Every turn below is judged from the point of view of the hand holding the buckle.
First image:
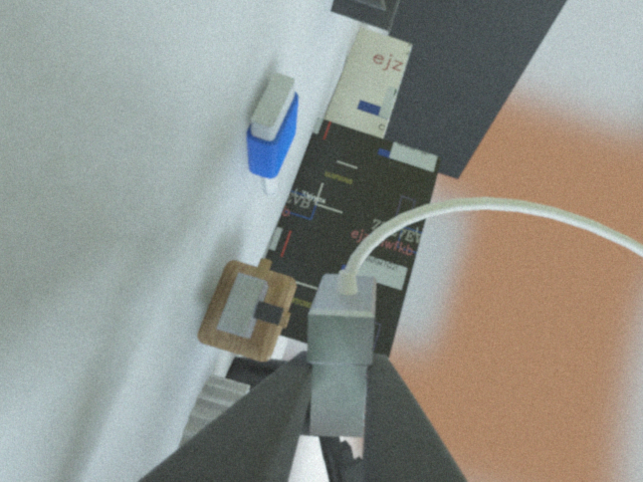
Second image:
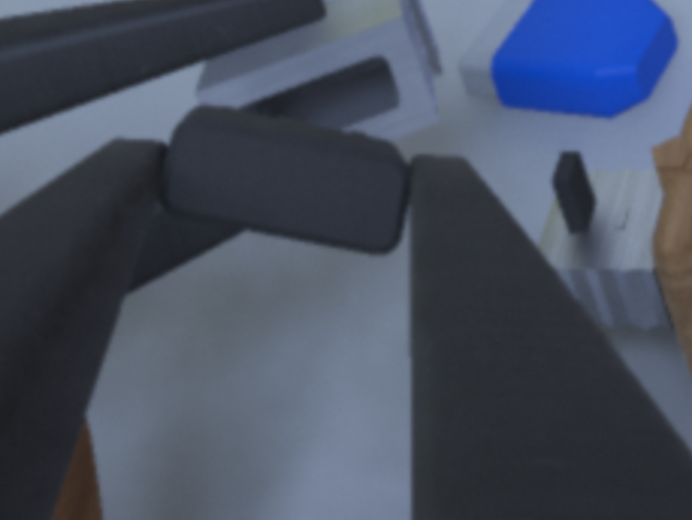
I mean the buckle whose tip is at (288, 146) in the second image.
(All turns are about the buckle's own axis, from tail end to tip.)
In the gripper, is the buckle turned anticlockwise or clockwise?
Clockwise
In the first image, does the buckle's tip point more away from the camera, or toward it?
Toward
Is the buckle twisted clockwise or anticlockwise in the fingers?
Clockwise
